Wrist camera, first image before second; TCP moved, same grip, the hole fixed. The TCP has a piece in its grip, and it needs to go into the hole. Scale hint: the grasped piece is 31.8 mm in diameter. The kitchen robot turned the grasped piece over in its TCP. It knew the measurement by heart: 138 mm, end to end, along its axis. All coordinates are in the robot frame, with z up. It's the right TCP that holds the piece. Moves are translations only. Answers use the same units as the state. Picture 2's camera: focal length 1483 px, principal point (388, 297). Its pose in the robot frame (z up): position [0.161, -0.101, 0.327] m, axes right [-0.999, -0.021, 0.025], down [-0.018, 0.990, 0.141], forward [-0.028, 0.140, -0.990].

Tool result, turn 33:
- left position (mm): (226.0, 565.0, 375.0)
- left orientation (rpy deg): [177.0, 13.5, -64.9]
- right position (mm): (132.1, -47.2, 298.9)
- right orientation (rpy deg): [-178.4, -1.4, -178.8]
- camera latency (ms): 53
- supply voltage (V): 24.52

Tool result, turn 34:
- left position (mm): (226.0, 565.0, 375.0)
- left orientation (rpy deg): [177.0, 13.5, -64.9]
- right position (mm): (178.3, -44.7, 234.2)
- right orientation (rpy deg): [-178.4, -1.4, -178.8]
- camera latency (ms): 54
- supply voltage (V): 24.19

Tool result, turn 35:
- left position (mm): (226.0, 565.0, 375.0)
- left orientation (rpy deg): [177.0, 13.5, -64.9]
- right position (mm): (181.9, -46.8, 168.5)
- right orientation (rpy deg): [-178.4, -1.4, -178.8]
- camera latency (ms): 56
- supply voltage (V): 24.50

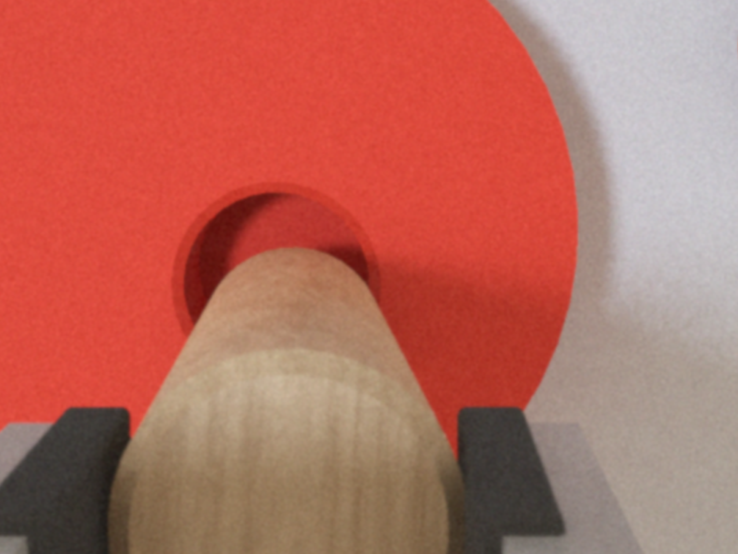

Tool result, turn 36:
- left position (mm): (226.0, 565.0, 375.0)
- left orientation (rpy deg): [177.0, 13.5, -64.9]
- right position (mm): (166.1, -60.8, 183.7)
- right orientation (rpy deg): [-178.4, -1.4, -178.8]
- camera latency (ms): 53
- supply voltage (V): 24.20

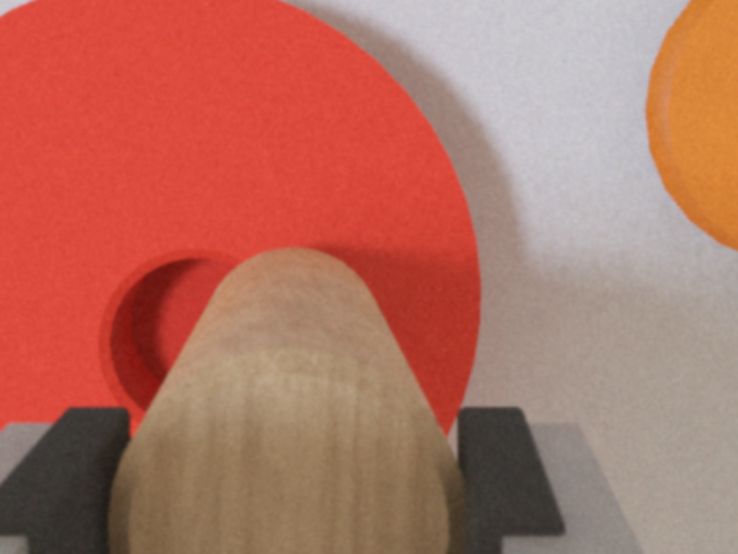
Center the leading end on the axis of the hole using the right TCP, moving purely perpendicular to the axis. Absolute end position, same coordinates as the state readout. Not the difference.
(185.2, -55.0, 183.7)
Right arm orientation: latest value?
[-178.4, -1.4, -178.8]
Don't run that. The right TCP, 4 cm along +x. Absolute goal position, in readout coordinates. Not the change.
(206.1, -60.8, 183.7)
